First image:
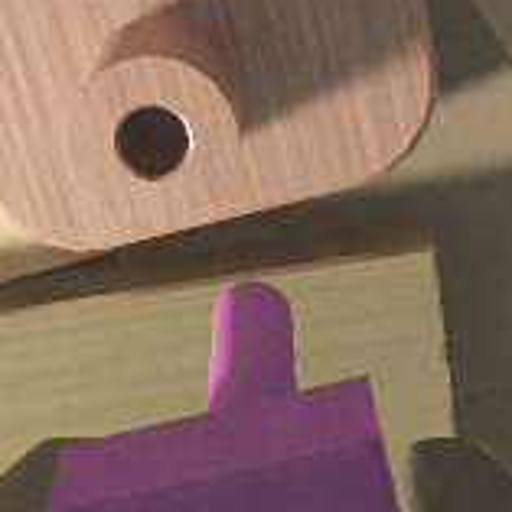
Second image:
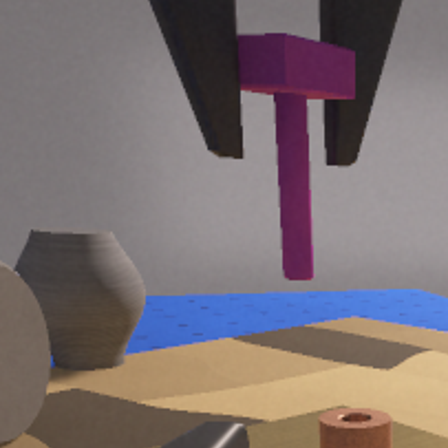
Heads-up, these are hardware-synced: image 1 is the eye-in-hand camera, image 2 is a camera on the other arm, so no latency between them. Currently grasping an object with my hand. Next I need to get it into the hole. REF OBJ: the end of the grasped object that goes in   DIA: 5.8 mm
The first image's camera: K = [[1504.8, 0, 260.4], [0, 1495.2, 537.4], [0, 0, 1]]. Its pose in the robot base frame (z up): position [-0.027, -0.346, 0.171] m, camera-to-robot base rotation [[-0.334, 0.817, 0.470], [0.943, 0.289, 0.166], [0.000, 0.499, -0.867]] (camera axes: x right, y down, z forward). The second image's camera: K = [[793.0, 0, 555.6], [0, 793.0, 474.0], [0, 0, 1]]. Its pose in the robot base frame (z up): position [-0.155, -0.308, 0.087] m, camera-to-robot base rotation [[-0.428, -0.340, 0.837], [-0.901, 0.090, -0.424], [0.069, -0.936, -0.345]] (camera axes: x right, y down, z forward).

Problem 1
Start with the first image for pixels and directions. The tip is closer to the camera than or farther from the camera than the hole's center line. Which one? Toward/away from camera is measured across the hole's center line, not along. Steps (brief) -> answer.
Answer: The first image: tip at (253, 315), hole at (153, 142)
The second image: tip at (298, 278), hole at (355, 417)
Let g be the gap along the axis, d the offset away from the first image's camera, and s the offset to the right in the first image
s ≈ 9.5 mm
In the first image it looks 10.3 mm out along the axis: 0.27 g + 0.96 d - 0.12 s = 10.3
In the second image it looks 27.4 mm out along the axis: 0.96 g + 0.26 d - 0.12 s = 27.4
Solving: g = 28.7 mm, d = 3.8 mm
Answer: farther
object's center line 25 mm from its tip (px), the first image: (252, 470)
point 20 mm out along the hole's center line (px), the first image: (137, 211)
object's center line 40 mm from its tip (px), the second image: (288, 52)
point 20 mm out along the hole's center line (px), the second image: (353, 323)
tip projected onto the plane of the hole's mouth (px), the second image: (304, 417)
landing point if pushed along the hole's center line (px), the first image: (254, 199)

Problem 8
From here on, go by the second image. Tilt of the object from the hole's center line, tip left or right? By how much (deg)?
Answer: 0°
